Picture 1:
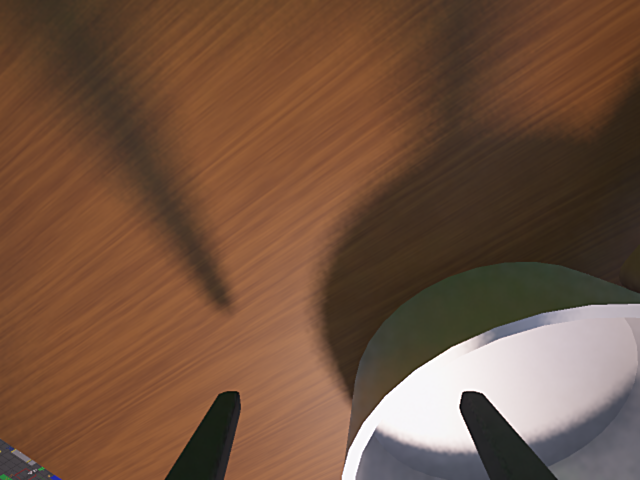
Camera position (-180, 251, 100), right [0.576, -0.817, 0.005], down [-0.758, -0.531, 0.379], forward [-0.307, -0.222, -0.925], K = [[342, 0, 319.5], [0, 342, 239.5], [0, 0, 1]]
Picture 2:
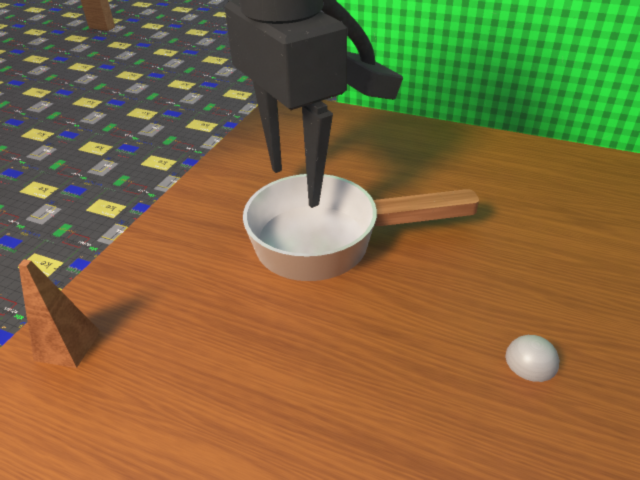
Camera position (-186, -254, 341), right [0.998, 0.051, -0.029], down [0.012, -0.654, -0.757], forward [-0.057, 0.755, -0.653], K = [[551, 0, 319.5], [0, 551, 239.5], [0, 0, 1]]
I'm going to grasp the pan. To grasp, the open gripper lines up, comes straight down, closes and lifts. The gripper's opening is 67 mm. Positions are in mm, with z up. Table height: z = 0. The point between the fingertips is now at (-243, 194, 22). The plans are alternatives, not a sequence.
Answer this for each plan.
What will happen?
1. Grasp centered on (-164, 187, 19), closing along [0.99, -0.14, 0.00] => A finger hits the pan on the way in.
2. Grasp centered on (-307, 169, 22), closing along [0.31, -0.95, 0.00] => The fingers miss it, and close on air.
